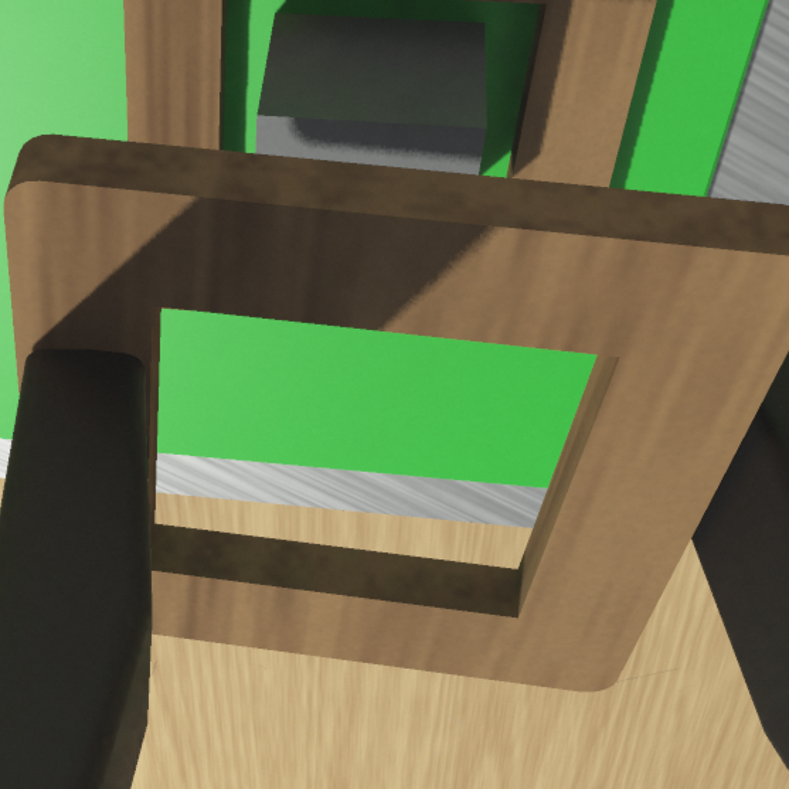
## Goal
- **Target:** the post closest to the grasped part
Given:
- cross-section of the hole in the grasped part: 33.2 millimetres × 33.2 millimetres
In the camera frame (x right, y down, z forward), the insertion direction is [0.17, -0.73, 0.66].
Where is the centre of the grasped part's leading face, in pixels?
(356, 427)

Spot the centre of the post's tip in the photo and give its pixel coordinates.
(360, 215)

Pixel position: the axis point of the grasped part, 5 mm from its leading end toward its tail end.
(353, 473)

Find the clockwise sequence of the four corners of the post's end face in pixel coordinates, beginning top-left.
(256, 115), (486, 128), (455, 307), (249, 292)

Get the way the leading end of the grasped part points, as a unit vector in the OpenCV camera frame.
[0.17, -0.78, 0.60]

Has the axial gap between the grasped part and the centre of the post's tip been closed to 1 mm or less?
no

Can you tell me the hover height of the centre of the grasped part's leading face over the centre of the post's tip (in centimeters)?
3.99 cm

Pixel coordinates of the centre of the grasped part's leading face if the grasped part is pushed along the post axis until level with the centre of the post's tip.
(376, 153)

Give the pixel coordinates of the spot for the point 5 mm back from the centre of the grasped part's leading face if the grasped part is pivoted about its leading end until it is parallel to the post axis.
(353, 470)

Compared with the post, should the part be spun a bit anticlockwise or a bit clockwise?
anticlockwise

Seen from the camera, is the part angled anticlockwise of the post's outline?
No

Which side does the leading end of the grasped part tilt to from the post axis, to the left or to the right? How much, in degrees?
0°

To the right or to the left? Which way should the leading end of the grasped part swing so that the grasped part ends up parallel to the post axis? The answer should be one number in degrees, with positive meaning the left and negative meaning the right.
0

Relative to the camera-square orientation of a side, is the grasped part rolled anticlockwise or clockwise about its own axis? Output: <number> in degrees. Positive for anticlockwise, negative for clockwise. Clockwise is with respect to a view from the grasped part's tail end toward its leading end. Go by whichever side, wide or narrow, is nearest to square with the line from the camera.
-4

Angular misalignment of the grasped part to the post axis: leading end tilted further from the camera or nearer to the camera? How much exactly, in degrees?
nearer, 5°

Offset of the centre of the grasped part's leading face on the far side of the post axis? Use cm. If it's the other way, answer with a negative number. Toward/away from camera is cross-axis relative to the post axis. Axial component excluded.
-0.76

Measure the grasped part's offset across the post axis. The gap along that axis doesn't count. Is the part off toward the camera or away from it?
toward

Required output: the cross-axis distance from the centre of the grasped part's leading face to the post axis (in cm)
0.77 cm
